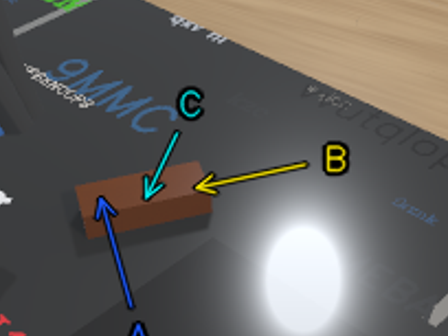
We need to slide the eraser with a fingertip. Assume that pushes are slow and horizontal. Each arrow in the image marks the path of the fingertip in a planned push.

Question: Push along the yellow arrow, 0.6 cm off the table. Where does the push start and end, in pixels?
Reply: From [305, 164] to [196, 187]

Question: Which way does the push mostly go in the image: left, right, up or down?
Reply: left

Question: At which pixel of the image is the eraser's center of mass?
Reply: [144, 199]

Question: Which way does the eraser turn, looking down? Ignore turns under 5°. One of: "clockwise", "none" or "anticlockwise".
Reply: none
